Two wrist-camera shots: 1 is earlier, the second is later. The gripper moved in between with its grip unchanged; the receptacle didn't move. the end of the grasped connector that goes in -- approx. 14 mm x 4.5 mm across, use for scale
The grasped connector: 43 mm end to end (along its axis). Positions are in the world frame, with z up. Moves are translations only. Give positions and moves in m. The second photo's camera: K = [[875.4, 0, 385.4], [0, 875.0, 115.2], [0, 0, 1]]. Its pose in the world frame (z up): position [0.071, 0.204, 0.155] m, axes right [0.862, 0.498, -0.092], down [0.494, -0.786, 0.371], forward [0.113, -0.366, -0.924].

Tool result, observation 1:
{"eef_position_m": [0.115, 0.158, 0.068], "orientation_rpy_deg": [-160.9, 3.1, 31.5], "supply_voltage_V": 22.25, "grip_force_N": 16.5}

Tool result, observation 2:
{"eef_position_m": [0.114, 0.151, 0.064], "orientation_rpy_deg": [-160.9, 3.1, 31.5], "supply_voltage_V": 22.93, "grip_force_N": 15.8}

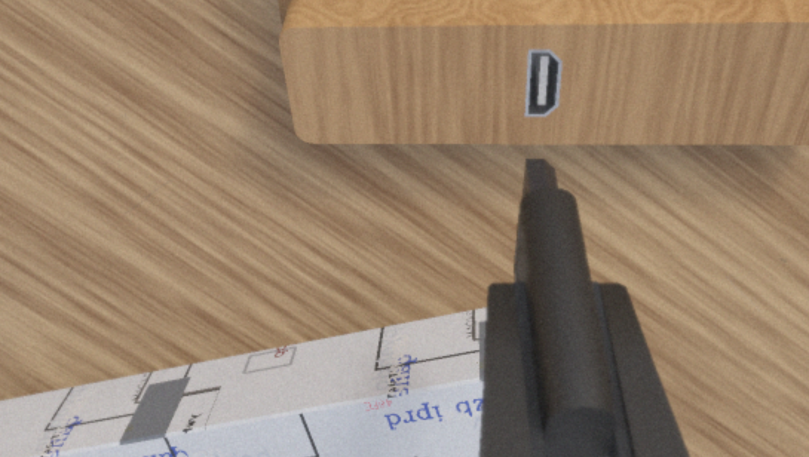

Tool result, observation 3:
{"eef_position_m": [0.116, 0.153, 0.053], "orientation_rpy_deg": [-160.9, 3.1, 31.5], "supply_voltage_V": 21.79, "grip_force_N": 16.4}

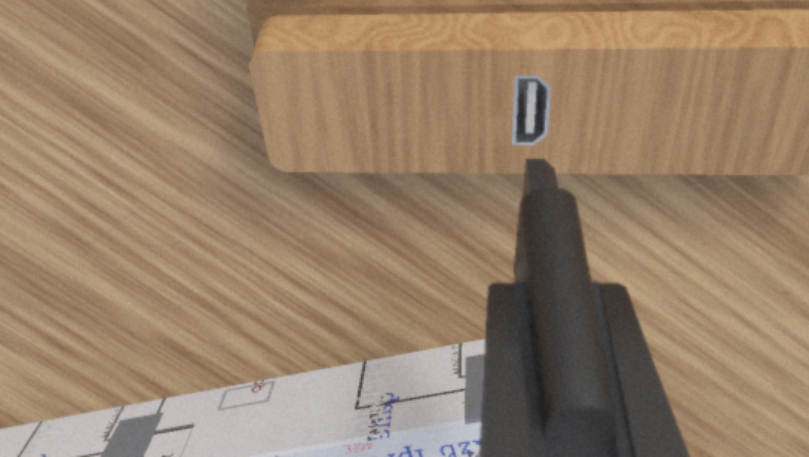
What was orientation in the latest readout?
[-160.9, 3.1, 31.5]
